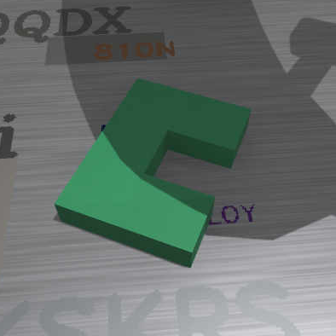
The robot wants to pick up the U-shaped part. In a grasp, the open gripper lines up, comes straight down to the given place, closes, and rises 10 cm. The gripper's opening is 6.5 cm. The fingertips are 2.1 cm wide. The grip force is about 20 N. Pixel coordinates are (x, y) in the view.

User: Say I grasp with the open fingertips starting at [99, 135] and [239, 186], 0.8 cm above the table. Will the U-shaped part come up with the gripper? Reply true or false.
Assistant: true
